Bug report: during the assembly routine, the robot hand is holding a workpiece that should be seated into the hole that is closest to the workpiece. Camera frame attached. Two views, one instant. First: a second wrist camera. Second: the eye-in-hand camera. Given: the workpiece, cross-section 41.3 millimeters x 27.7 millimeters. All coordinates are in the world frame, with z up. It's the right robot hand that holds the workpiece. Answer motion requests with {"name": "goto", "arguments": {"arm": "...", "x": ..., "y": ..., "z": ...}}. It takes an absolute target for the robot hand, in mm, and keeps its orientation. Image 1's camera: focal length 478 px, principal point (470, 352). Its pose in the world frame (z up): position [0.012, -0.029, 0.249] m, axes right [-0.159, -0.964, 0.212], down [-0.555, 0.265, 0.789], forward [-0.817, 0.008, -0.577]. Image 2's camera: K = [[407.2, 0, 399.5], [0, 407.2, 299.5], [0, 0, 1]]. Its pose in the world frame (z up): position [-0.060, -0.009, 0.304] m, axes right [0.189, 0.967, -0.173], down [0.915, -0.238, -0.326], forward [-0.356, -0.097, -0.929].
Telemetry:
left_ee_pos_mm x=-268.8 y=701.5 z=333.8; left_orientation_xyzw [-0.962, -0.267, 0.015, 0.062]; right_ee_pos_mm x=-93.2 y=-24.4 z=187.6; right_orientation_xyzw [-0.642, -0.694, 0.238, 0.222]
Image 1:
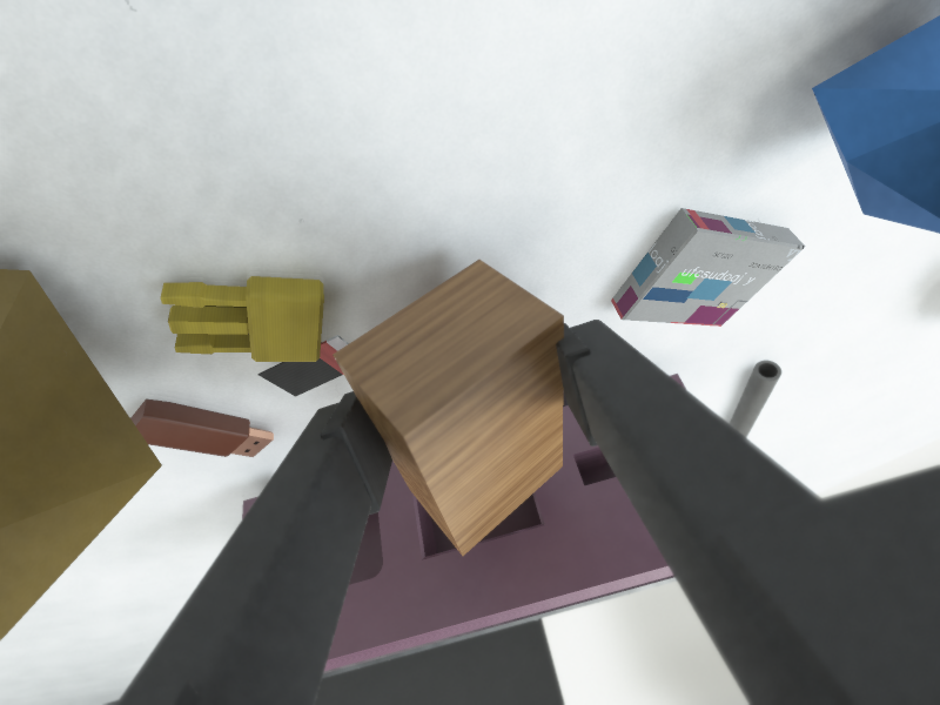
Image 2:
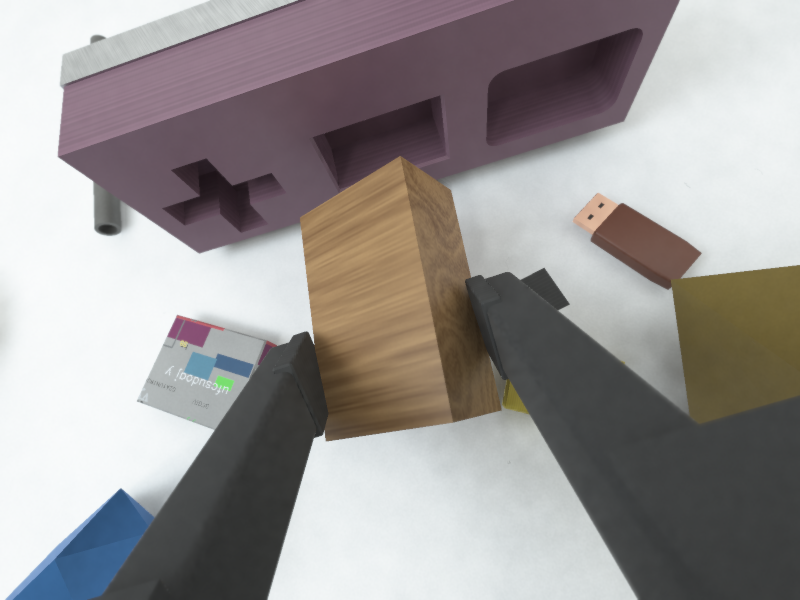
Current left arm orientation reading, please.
[-0.962, -0.267, 0.015, 0.062]
